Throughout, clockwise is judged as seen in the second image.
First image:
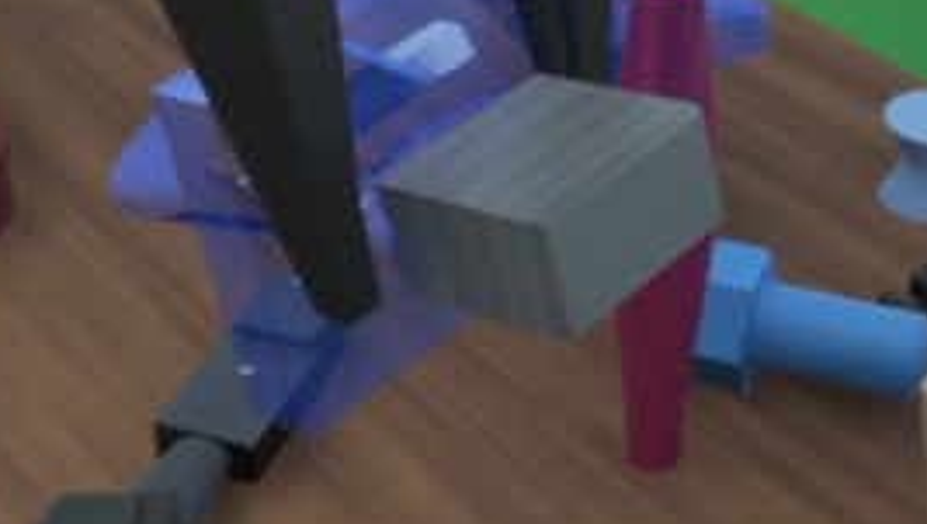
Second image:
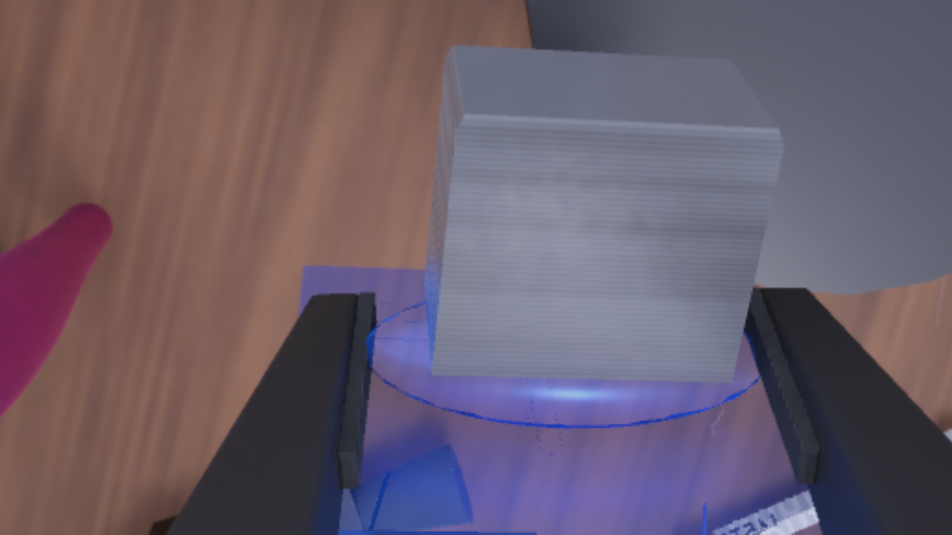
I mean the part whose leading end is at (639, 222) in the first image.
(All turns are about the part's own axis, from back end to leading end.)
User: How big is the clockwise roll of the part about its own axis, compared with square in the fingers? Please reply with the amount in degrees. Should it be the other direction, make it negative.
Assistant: -4.4
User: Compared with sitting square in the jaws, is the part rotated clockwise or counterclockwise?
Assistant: counterclockwise
